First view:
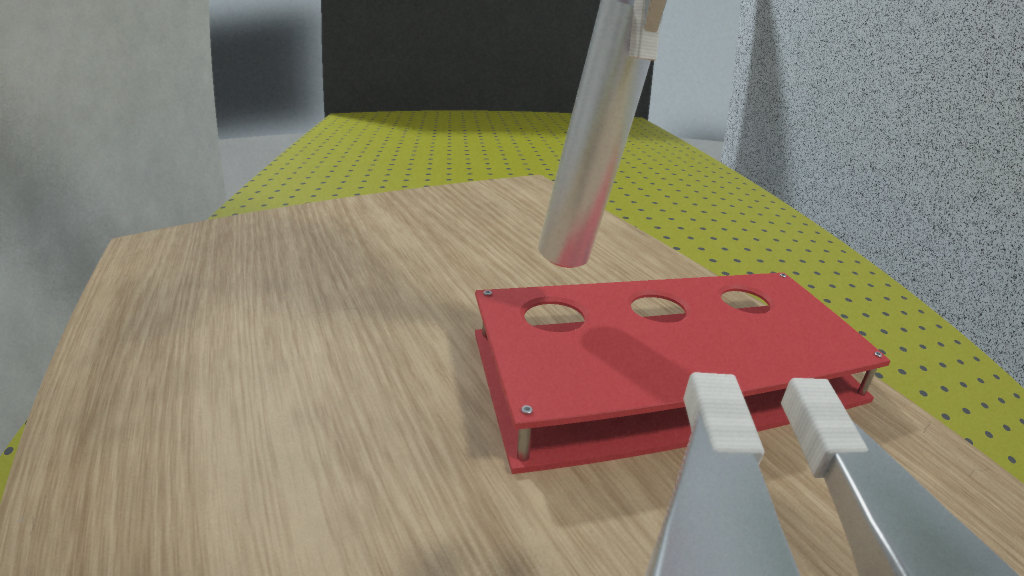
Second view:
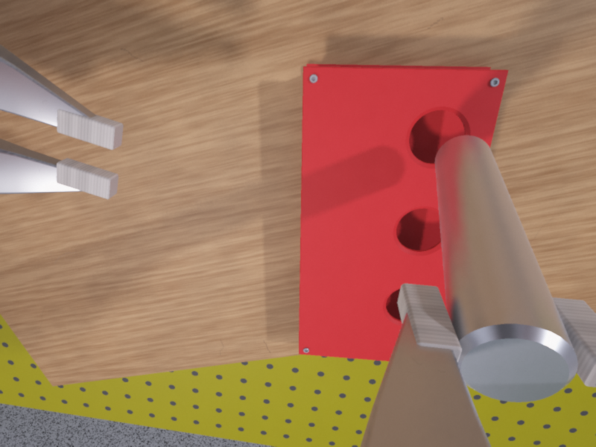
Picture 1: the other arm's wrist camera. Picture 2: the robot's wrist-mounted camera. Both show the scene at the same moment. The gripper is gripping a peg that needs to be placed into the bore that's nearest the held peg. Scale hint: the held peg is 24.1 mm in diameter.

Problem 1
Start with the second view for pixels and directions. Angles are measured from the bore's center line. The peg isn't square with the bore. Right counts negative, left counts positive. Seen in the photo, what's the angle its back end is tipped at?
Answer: 10°

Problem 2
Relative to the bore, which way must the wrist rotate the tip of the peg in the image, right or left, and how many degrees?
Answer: Left, 10 degrees

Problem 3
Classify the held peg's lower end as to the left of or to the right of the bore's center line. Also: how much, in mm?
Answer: right, 5.2 mm

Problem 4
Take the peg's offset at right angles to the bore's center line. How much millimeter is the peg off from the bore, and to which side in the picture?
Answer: 5.2 mm to the right

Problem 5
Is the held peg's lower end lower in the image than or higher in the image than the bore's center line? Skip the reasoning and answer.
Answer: lower

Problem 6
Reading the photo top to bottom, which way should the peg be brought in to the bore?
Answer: Toward the top

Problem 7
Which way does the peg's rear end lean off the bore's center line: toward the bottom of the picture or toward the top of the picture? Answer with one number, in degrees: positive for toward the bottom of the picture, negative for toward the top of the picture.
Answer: +7
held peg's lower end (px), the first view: (562, 255)
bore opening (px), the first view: (554, 313)
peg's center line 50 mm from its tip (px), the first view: (591, 155)
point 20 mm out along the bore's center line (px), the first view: (558, 275)
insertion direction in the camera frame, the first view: [-0.04, 0.88, 0.47]
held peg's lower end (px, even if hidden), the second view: (462, 159)
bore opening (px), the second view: (437, 138)
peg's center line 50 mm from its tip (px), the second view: (475, 213)
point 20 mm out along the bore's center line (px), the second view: (447, 148)
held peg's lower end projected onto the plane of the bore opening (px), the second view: (446, 144)
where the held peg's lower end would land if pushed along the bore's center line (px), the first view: (557, 307)

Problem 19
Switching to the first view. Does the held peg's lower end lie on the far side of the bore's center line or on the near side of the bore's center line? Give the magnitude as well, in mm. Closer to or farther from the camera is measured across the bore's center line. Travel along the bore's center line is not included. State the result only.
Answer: far side, 5.8 mm

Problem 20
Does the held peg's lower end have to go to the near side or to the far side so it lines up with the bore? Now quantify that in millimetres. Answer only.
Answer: near side, 5.8 mm

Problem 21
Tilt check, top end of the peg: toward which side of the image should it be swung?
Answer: Left

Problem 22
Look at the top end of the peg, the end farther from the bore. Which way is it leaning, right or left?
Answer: Right
